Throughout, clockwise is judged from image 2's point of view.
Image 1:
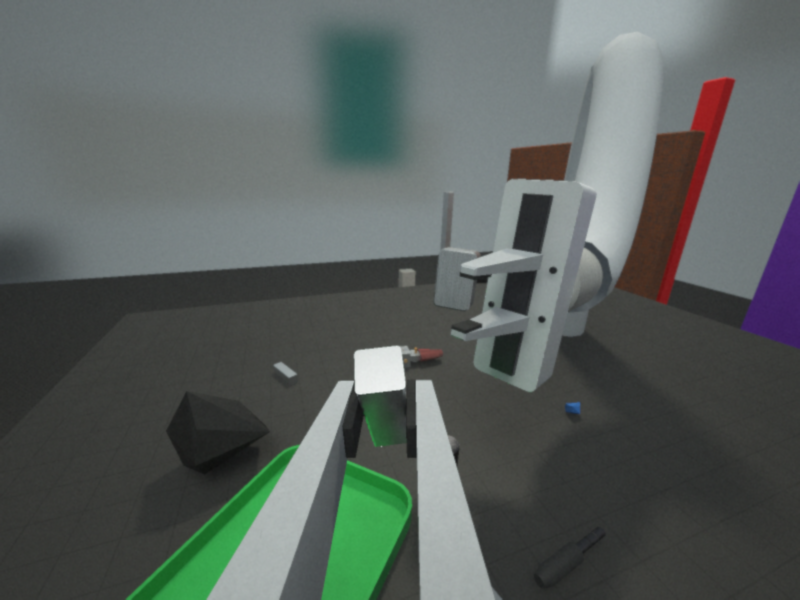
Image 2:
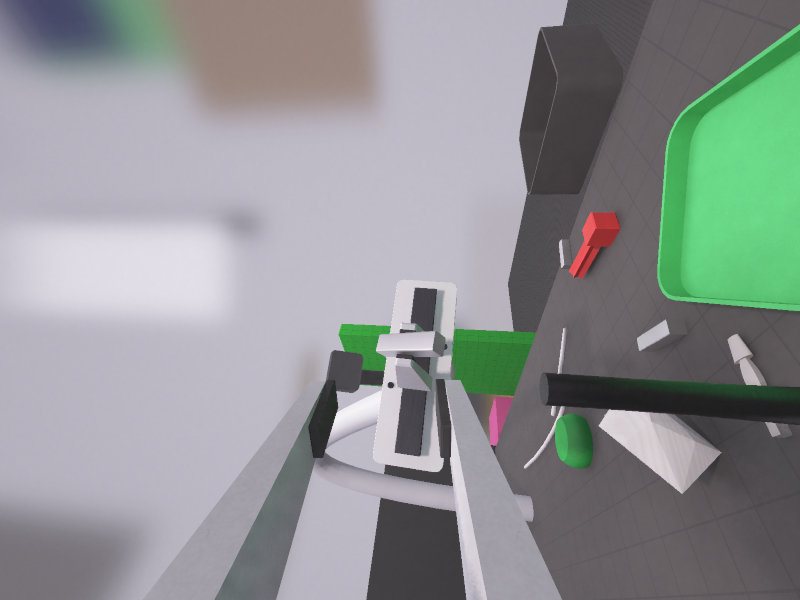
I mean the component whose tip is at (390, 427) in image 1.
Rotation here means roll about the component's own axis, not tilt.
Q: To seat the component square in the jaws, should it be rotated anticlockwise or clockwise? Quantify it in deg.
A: anticlockwise, 7 degrees
